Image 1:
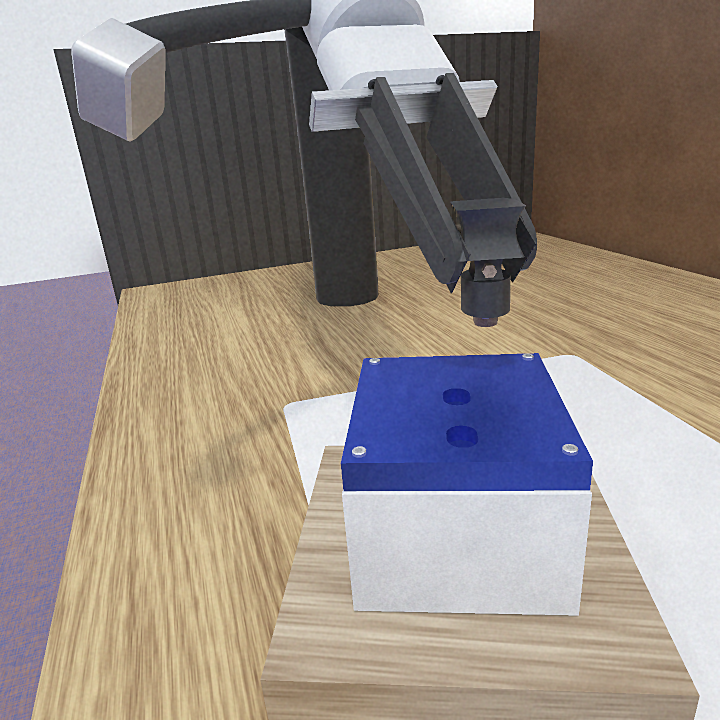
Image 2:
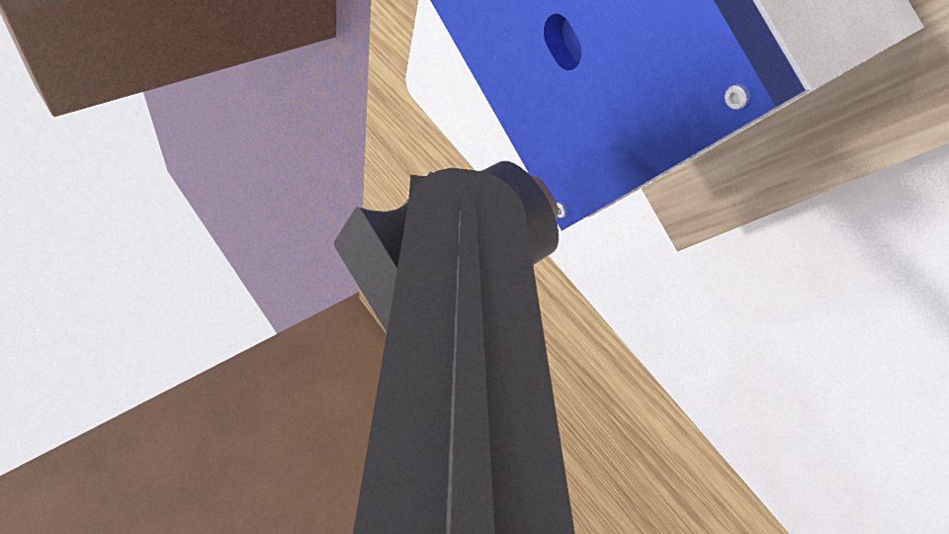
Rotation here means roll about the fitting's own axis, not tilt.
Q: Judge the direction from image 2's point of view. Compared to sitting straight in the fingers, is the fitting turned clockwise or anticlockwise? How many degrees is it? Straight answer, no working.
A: clockwise, 23.4°

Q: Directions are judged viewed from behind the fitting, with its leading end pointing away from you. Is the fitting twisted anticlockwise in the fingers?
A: no

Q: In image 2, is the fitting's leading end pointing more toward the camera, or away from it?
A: away
